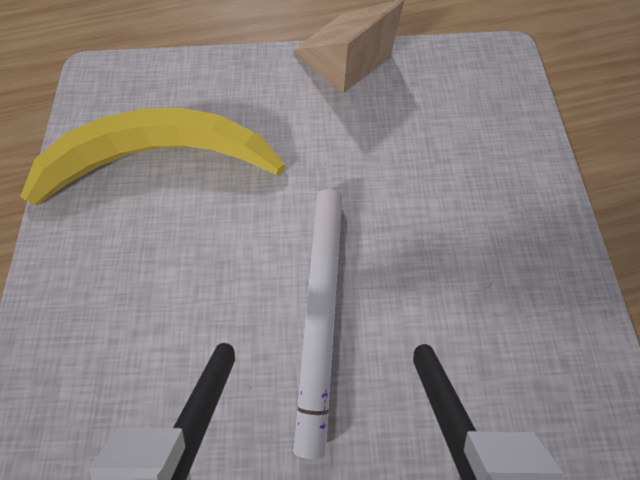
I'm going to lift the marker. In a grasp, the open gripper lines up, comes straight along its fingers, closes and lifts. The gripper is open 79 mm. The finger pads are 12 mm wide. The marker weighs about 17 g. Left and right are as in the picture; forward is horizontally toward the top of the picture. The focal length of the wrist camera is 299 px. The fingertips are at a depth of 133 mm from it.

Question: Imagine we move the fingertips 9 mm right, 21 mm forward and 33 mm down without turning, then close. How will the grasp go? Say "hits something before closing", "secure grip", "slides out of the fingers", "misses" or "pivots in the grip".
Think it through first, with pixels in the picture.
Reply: Open fingertips: (270, 310) and (409, 311)
Their height above the table: 5 mm
Way in: clear.
The fingers overlap it by 18 mm from their tips.
Width at the pads: 15 mm
Once gripped, the pads press on it head-on.
Weight: about 17 g
Center of mass: (320, 307)
The pads can hold that.
Answer: secure grip

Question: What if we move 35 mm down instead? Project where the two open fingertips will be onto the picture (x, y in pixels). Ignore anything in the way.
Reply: (253, 349) and (394, 350)

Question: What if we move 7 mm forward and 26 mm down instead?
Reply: (250, 335) and (397, 336)

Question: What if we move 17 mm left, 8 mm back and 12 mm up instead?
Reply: (184, 375) and (380, 377)

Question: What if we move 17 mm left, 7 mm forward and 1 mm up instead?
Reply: (198, 336) and (374, 337)
